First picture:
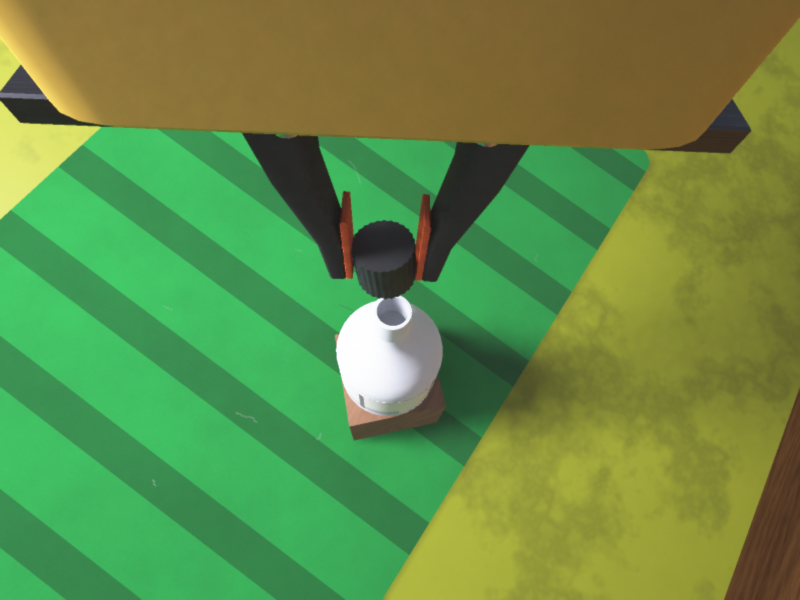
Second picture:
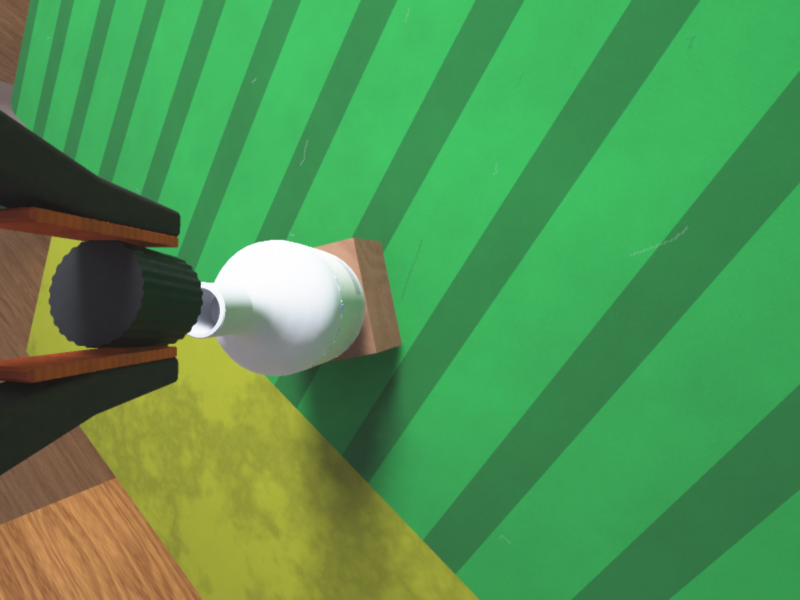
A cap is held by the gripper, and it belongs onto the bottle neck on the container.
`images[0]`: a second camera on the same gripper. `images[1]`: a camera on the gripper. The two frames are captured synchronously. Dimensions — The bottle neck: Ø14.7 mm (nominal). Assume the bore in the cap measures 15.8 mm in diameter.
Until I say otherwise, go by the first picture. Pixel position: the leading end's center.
(386, 273)
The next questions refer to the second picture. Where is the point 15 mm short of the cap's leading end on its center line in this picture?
(98, 292)
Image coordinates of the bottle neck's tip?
(199, 310)
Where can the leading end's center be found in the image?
(161, 300)
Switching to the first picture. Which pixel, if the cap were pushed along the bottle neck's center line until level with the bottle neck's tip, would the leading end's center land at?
(385, 298)
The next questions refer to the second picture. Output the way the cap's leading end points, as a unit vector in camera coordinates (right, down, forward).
[0.18, 0.10, 0.98]
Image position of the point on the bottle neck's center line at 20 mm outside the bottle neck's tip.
(133, 312)
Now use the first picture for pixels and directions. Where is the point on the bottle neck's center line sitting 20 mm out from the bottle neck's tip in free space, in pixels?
(394, 284)
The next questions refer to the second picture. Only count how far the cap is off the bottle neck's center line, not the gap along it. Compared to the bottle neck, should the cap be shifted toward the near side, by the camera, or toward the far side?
Toward the far side, 5.1 mm.
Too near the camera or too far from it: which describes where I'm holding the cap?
Too near the camera.
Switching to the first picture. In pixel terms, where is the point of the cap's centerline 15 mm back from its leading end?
(382, 246)
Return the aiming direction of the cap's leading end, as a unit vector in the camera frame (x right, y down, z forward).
[0.05, 0.50, 0.87]
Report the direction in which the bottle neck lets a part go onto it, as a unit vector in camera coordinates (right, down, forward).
[-0.05, 0.47, 0.88]
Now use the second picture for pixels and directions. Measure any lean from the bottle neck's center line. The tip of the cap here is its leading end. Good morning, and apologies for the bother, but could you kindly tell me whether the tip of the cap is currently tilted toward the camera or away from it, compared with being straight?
Away
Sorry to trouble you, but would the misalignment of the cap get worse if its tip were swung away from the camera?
Yes
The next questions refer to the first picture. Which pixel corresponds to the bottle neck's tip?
(392, 311)
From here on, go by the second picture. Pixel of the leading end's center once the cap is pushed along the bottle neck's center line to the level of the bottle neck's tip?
(216, 300)
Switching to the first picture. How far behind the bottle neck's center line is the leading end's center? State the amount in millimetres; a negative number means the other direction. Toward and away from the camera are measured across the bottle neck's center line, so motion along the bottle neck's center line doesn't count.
5.0
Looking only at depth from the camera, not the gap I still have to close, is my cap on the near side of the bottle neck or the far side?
It's on the far side.
